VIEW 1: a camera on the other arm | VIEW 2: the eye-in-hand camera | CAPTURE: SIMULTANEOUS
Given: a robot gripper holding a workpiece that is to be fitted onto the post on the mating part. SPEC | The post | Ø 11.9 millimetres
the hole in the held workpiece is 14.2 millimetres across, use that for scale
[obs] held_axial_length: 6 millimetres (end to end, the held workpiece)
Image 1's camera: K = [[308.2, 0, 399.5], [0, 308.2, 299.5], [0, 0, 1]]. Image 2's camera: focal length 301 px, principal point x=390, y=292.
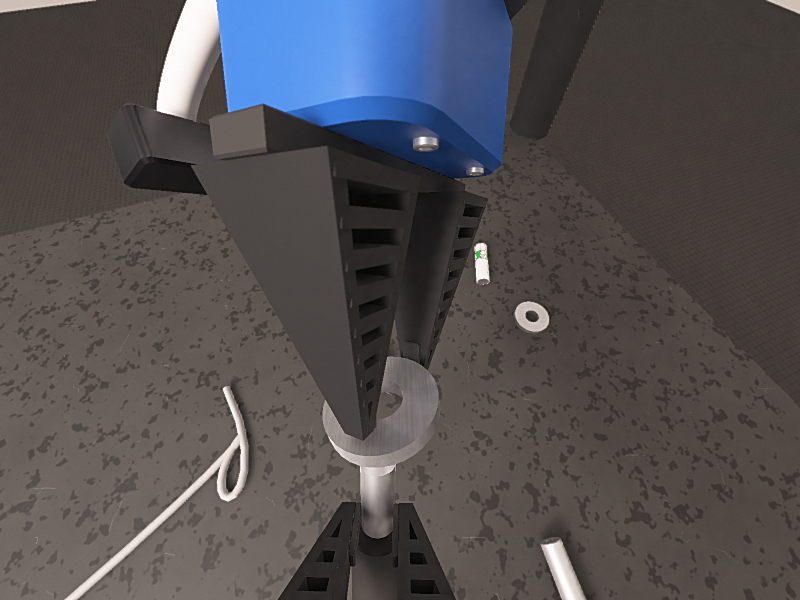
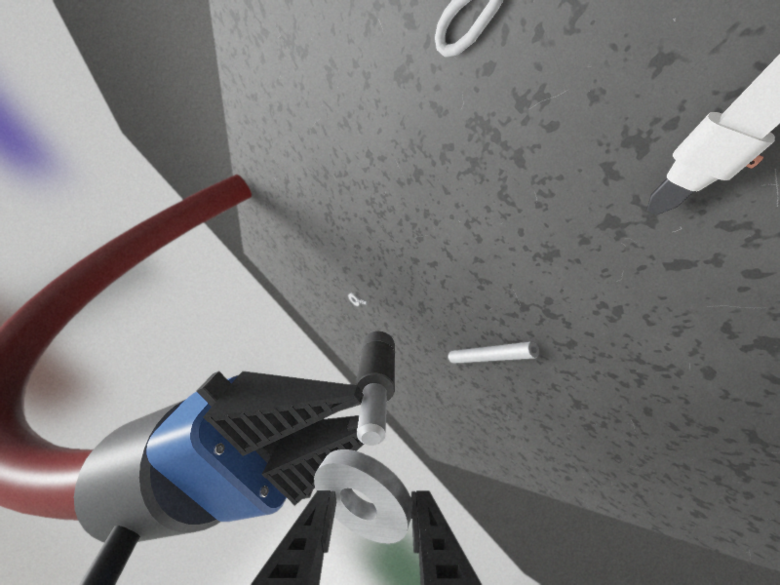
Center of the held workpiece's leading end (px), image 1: x=383, y=410
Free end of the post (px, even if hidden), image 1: x=377, y=457
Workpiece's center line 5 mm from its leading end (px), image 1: x=380, y=400
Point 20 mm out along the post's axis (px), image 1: x=377, y=403
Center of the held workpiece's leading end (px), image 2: x=366, y=488
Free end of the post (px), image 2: x=371, y=438
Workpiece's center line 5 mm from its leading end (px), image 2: x=359, y=501
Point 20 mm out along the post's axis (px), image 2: x=367, y=487
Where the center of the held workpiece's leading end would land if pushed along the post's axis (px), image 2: x=369, y=443
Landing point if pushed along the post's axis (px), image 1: x=383, y=461
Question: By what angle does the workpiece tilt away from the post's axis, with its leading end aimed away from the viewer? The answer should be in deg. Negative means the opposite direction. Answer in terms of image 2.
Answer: -2.7
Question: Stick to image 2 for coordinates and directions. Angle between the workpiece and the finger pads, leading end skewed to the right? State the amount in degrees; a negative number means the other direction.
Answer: +22.6
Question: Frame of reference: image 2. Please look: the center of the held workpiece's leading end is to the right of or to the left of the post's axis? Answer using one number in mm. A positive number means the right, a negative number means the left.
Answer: -0.3
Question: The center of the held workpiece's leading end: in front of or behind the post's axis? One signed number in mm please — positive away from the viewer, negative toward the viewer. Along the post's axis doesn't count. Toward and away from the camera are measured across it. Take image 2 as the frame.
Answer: +2.7
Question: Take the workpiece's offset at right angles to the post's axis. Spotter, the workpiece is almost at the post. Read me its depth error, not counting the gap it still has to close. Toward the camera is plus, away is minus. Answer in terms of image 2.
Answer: -2.7 mm
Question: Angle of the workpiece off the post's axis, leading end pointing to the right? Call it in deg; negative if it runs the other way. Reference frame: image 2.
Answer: +22.4
